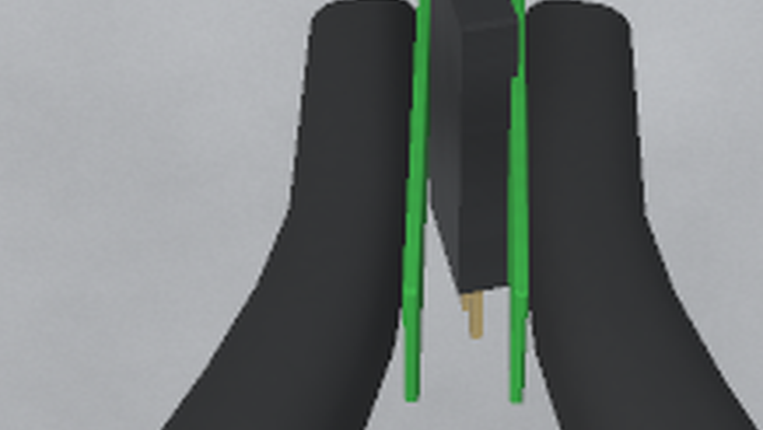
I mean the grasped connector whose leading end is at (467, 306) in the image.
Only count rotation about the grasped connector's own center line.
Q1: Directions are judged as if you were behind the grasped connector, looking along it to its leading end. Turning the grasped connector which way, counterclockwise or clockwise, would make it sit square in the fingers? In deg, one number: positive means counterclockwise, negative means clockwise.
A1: -14

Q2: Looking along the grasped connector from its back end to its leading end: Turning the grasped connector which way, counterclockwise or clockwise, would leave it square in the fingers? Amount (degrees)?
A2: Clockwise, 14 deg
